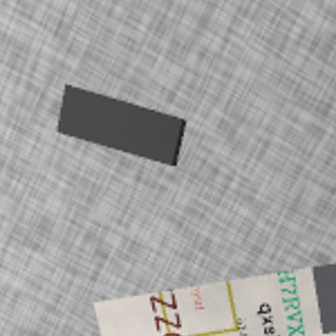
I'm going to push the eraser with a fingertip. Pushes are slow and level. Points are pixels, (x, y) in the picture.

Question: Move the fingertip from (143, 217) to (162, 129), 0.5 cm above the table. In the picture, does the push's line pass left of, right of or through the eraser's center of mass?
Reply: Right of it

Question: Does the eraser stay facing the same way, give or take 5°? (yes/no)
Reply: no
